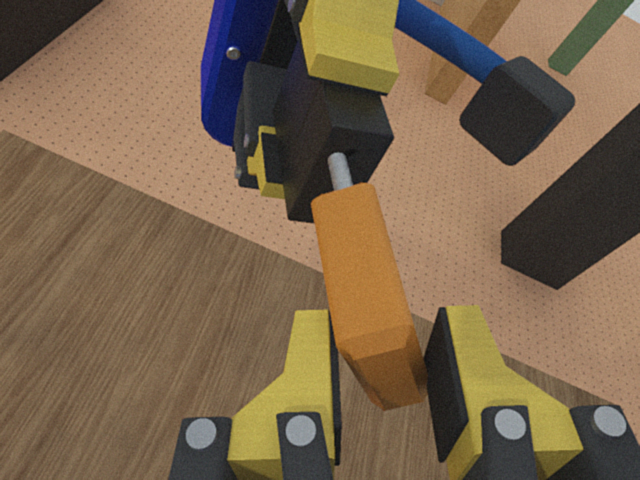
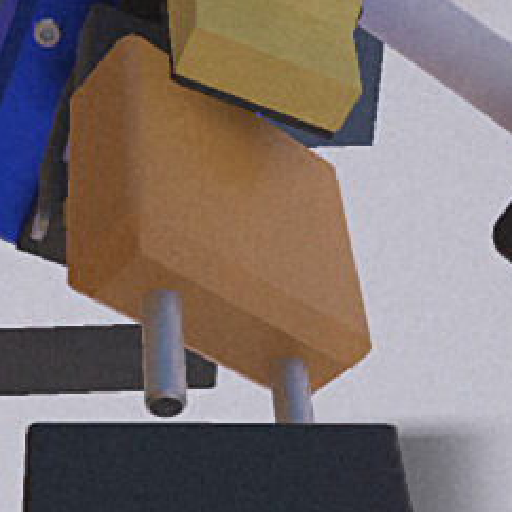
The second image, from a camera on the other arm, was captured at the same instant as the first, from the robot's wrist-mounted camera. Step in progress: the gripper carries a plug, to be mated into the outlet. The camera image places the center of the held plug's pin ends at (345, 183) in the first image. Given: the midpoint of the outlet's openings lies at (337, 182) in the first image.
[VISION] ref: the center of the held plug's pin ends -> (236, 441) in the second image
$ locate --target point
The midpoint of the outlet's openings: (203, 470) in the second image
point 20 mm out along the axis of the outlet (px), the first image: (351, 243)
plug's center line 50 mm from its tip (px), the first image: (390, 370)
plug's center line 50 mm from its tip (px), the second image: (206, 138)
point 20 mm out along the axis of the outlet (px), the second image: (193, 326)
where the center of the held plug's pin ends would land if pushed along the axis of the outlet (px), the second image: (239, 470)
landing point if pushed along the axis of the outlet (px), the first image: (342, 172)
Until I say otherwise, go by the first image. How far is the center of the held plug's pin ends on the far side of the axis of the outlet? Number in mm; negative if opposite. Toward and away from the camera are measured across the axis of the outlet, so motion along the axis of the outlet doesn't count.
-3
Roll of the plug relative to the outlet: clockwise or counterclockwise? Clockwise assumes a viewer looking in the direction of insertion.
counterclockwise
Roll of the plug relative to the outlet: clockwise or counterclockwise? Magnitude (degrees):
counterclockwise, 36°
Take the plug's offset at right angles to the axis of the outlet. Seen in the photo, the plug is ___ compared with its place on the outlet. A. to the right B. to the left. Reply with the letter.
A
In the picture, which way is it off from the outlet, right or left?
right
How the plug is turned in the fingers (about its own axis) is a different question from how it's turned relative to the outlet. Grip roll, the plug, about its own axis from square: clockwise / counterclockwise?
counterclockwise
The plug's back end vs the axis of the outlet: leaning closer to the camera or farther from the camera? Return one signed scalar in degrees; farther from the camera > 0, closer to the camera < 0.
0
